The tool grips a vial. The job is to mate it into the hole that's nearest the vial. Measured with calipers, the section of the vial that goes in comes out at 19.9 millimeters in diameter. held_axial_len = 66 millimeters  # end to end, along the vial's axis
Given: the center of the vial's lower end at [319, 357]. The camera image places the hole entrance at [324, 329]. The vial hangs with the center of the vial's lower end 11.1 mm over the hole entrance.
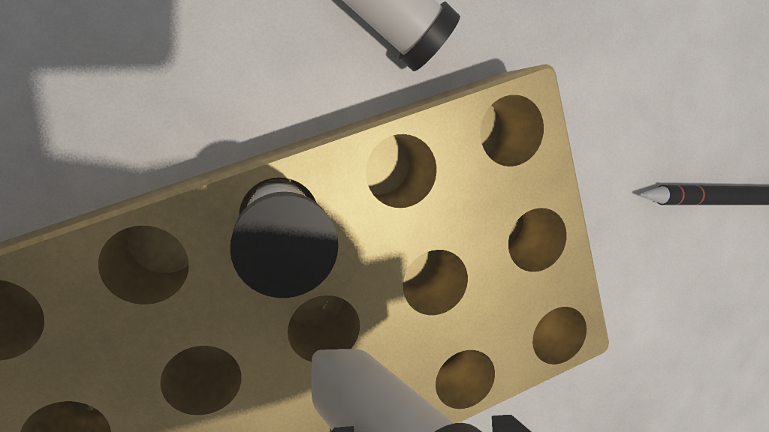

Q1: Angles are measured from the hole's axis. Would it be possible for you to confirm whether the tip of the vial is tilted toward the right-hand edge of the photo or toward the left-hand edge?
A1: It is tilted toward the left-hand edge.
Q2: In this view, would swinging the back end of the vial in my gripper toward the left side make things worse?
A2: No
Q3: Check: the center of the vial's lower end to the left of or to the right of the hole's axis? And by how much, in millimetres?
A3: 4 mm left
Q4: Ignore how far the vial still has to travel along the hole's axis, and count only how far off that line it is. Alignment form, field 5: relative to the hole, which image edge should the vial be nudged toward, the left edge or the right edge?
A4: Right edge
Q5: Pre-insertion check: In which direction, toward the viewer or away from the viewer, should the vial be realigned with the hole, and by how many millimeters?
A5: Toward the viewer, 3 mm
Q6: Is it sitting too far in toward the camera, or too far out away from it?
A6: Too far out away from it
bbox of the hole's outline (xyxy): [287, 295, 359, 362]
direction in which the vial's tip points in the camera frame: [-0.52, -0.14, 0.84]
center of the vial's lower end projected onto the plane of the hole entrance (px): [315, 341]
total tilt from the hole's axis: 17°
